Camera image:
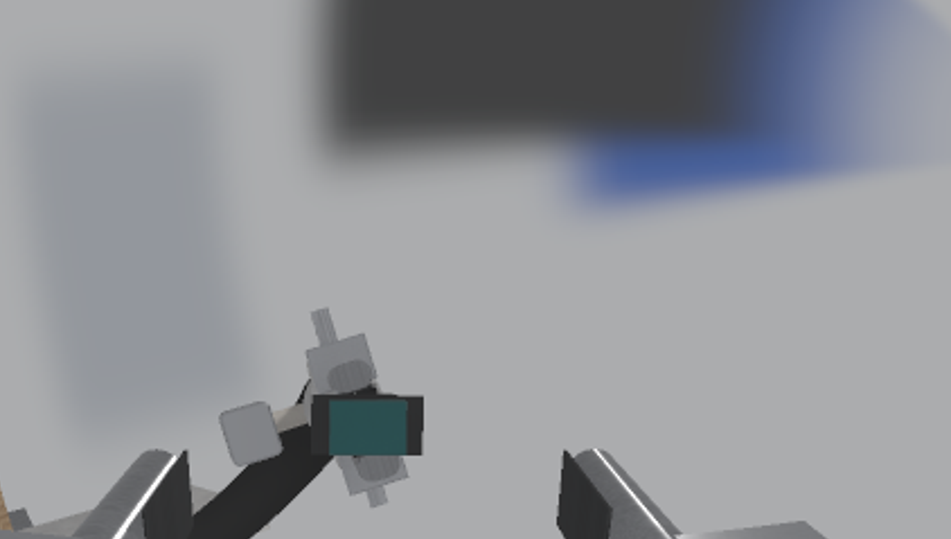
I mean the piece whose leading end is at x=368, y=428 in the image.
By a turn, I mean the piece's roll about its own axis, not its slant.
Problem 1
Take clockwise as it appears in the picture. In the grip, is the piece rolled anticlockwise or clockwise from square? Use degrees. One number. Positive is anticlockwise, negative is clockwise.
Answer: -18
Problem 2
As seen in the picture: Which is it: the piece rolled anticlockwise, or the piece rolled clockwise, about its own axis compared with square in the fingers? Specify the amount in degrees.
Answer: clockwise, 18°
